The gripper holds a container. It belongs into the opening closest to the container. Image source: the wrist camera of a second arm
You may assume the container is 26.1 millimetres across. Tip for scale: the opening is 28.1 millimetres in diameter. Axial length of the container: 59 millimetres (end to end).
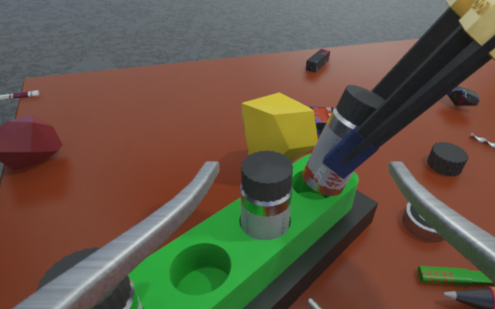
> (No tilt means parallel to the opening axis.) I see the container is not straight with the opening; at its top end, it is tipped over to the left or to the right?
It is tipped to the right.
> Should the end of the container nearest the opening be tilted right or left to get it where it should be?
right
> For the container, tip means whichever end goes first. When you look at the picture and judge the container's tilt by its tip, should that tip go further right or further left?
The tip should go further right.
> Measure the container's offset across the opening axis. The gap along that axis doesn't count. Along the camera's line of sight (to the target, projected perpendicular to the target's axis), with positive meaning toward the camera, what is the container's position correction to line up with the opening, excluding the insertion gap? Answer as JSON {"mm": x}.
{"mm": -7.6}
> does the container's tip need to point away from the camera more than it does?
yes
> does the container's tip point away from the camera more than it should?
no
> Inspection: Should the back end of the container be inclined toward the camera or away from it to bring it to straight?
The back end should be inclined 8° toward the camera.
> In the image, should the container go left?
Yes
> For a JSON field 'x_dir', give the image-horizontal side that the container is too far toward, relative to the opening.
right
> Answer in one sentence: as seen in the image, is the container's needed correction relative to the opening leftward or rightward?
Its needed correction is leftward.
